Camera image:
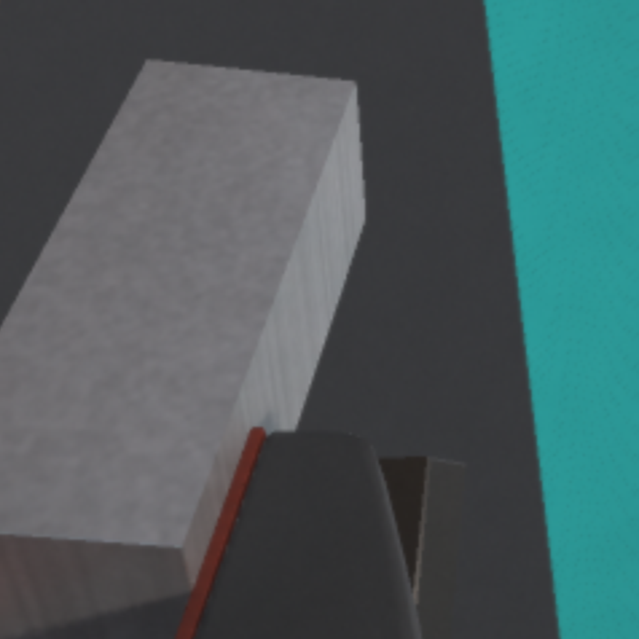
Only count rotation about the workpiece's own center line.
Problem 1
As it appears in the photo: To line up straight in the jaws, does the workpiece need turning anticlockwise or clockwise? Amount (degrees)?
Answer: 9.0° anticlockwise
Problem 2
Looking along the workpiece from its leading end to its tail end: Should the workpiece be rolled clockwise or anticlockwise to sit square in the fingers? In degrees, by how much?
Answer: 9.0° clockwise
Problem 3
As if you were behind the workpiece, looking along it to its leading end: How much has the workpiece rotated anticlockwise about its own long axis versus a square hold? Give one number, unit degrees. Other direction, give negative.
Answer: -9.0
